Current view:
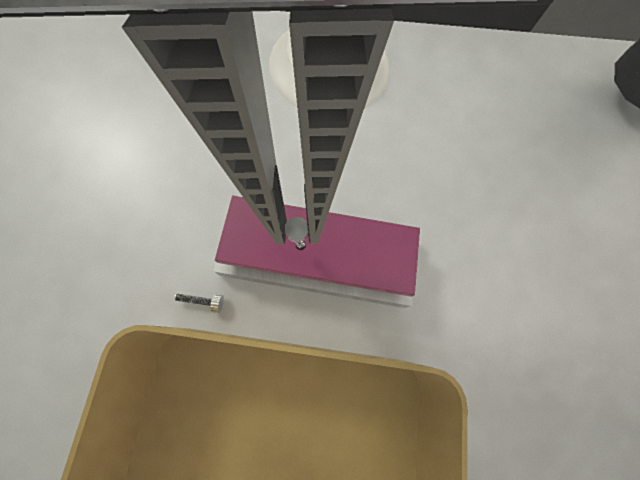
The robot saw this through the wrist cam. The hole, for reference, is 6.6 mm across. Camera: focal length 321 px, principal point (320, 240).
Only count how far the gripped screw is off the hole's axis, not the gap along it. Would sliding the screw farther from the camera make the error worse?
No
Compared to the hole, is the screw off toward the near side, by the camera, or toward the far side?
Toward the near side, 2.6 mm.
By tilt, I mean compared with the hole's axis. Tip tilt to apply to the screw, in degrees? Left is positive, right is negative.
+4°
